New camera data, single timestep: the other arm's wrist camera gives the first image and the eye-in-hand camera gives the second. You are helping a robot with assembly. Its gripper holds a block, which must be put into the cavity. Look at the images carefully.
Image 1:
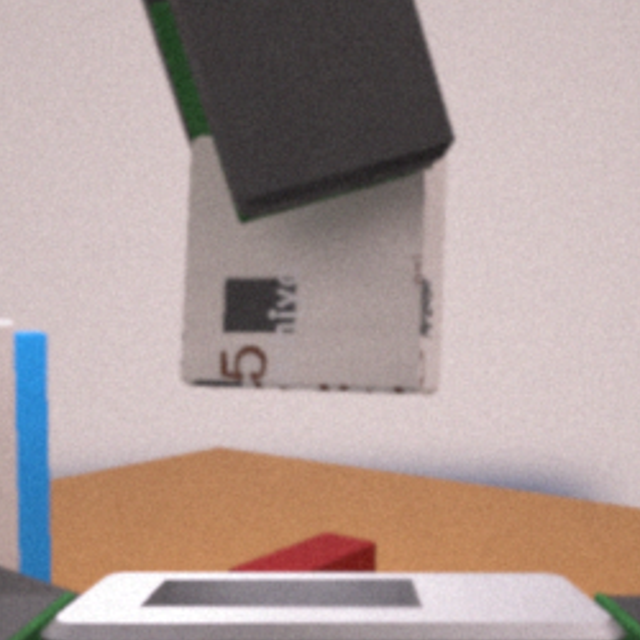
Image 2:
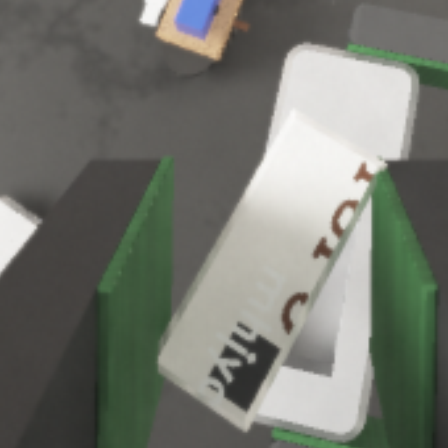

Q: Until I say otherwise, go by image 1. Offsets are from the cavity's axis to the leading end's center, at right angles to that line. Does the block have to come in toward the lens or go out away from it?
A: in
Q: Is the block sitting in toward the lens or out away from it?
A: out
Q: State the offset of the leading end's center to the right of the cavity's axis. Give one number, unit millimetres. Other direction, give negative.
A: +2.7
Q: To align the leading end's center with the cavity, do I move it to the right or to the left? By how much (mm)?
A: Left, 2.7 mm
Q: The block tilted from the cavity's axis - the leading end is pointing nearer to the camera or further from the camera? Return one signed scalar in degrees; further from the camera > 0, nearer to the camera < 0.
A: +0.4
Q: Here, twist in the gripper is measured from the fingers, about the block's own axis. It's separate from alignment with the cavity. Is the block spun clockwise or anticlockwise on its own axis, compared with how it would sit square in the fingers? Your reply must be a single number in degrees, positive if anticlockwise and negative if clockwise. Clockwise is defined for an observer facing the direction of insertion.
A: -30.1
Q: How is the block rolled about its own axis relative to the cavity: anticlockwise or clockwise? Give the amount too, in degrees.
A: Clockwise, 18.5°
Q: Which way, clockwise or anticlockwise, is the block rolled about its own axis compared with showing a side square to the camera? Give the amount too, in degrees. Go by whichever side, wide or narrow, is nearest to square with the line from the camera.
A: Clockwise, 20.7°
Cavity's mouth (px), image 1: (284, 592)
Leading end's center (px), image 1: (311, 390)
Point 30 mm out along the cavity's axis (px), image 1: (287, 312)
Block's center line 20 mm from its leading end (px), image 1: (318, 213)
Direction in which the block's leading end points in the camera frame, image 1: [-0.04, 1.00, -0.04]
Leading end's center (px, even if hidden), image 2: (286, 251)
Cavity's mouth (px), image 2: (309, 264)
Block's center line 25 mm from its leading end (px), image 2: (273, 259)
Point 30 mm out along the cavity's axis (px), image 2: (299, 284)
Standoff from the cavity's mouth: 21.5 mm
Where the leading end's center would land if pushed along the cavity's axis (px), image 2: (295, 242)
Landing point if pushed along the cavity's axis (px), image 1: (310, 586)
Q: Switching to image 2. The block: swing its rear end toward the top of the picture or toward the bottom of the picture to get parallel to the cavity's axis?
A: Down
